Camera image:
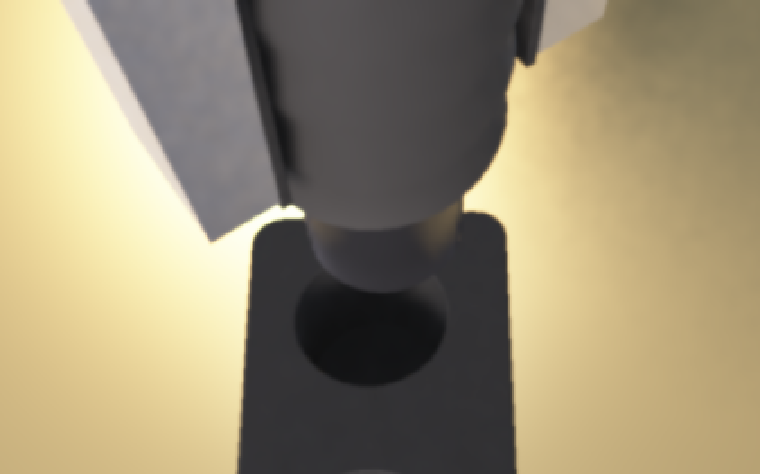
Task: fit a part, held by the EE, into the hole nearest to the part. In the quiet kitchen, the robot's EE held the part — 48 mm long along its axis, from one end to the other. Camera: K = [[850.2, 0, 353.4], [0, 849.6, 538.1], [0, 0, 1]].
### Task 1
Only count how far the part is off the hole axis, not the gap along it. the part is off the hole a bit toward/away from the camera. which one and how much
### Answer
away, 1.6 mm

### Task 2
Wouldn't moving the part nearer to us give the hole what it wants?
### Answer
Yes

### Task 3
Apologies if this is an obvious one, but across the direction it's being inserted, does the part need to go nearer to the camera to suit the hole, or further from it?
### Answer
nearer

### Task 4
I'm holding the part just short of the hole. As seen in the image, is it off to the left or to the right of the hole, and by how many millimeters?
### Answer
To the right, 2.6 mm

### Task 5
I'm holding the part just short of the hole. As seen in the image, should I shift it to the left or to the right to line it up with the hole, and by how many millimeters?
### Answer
To the left, 2.6 mm

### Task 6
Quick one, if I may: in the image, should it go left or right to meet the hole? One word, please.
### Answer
left

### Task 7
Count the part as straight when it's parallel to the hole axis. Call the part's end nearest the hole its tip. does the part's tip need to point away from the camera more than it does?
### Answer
no

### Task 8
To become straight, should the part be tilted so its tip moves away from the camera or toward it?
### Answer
It should be tilted so its tip moves toward the camera.
